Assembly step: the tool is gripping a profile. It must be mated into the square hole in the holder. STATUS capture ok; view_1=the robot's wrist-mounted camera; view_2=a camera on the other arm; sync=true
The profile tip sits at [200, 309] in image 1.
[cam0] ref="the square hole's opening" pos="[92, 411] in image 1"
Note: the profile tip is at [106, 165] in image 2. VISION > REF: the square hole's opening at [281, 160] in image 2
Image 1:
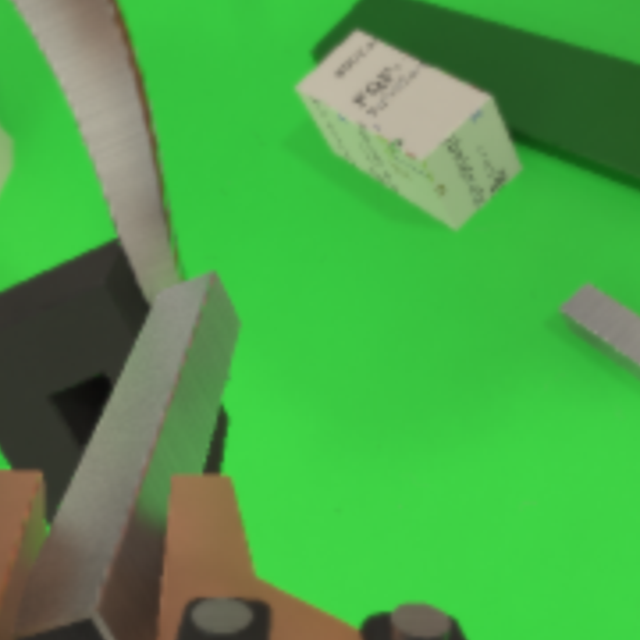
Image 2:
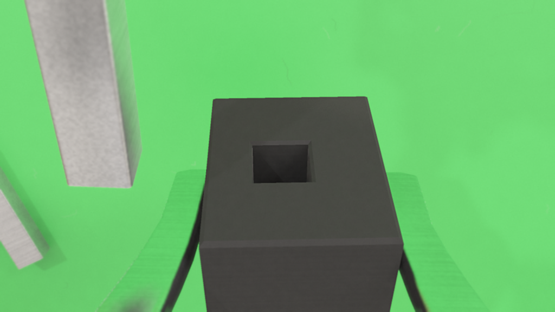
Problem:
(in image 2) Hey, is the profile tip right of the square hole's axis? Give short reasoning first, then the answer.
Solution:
Tip at [106, 165], square hole at [281, 160]
Gap along the axis ≈ 10.4 mm
Pushed straight in, it lands at [117, 211]
Its miss has a component of 167.9 px left
Scale that way ≈ 5.66 px/mm
Offset = 167.9 / 5.66 = 29.7 mm
=> no

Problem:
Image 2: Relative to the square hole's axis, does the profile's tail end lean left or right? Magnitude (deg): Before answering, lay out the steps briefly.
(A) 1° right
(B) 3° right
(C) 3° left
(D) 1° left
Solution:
Tip at [106, 165]
20 mm back along its center line: [87, 55]
If it were straight, that would be at [79, 55]
The difference has a component of 7.9 px right
At about 7.53 px/mm, that's 7.9 / 7.53 = 1.0 mm
Its tail end leans asin(1.0 / 20) = 3° that way, so its tip points left
=> B

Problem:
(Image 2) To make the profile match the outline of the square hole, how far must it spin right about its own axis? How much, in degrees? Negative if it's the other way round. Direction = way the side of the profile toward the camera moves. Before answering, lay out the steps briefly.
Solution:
Across its tip, its midline runs from [74, 164] to [137, 166]
Matched to the square hole, that would run from [74, 164] to [138, 166]
So it's rolled about 2° left
=> 2

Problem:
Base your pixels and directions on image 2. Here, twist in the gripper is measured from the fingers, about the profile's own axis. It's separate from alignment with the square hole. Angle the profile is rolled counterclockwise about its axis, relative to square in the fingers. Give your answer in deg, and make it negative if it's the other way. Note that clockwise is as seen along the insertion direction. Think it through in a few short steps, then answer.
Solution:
Across its tip, its midline runs from [74, 164] to [137, 166]
Square in the fingers, that would run from [81, 155] to [132, 176]
So it's rolled about 26° counterclockwise
=> 26

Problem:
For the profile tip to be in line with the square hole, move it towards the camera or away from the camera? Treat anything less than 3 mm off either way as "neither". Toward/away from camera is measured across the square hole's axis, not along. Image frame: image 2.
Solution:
away

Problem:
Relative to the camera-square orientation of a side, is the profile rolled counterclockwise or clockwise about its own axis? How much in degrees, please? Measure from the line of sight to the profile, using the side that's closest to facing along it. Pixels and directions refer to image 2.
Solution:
clockwise, 18°
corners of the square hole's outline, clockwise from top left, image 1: [49, 397], [104, 374], [134, 426], [80, 448]
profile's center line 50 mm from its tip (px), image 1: [136, 484]
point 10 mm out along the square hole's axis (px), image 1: [80, 439]
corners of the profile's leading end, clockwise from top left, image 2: [82, 144], [143, 146], [132, 188], [65, 185]
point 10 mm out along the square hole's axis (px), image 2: [281, 117]
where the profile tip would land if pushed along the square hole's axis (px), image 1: [206, 285]

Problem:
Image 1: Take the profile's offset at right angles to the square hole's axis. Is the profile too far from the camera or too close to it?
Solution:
Too close to the camera, by 28.8 mm.

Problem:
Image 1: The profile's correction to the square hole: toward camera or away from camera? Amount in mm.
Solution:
Away from camera, 28.8 mm.
